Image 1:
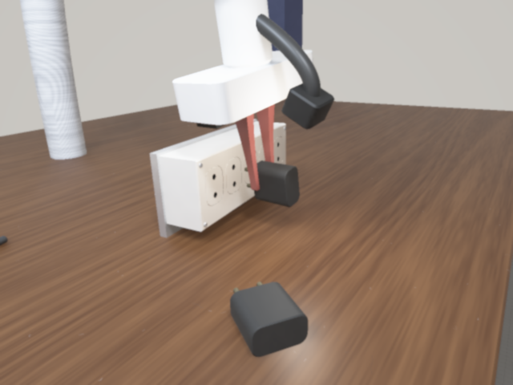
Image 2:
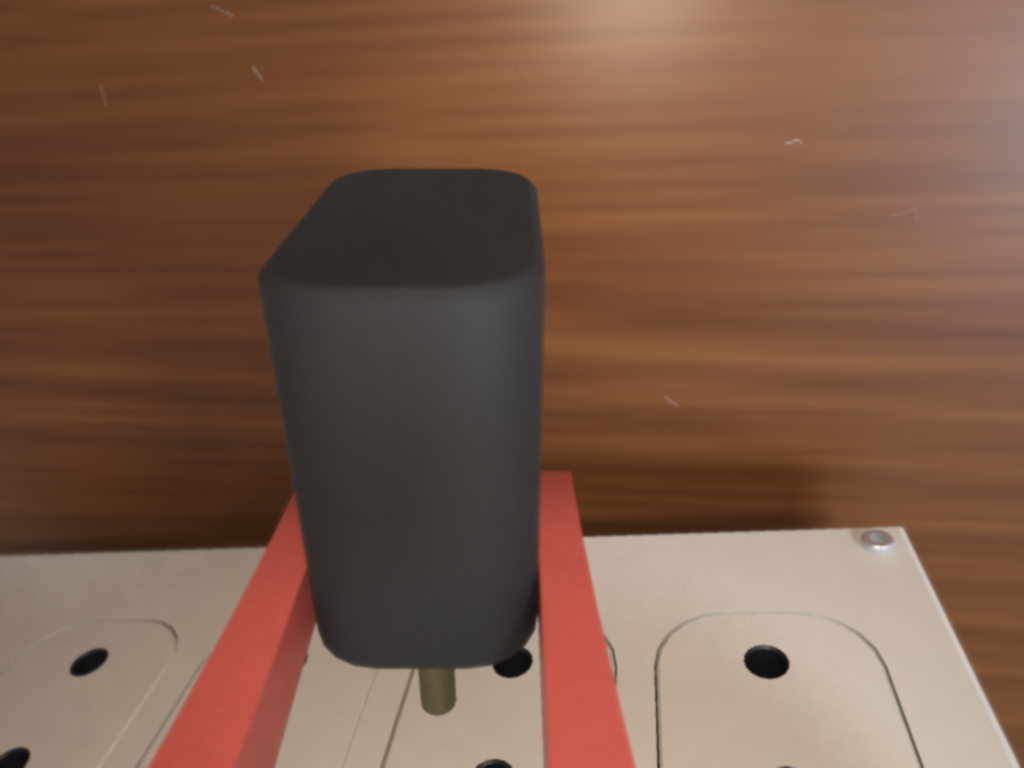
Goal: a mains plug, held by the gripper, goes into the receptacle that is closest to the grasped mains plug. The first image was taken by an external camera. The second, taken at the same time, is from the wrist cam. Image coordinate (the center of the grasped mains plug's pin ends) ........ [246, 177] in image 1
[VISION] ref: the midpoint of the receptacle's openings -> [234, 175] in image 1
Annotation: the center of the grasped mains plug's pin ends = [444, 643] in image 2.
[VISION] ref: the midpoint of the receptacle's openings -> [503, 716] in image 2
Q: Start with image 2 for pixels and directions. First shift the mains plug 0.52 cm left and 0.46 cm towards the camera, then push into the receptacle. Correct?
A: Not yet. That move goes the wrong way. Swing the mains plug's back end 8° left and 4° away from the camera, pivoting on its leading end. Roll it 8° clockwise, as seen from its back end. Shift the mains plug 0.52 cm right and 0.46 cm towards the camera. Then push it straight in.

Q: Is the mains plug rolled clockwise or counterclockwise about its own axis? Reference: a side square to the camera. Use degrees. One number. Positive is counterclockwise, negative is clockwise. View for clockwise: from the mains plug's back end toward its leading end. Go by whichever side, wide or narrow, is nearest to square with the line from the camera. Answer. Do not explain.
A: -7
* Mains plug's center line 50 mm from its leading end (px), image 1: [285, 185]
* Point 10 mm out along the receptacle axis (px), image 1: [242, 176]
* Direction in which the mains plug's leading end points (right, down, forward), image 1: [-0.79, -0.18, 0.59]
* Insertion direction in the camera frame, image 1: [-0.88, -0.15, 0.46]
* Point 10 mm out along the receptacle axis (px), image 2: [490, 664]
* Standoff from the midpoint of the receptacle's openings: 1.14 cm
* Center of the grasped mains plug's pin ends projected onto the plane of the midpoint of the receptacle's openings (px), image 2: [460, 701]
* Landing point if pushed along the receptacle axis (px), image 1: [237, 175]
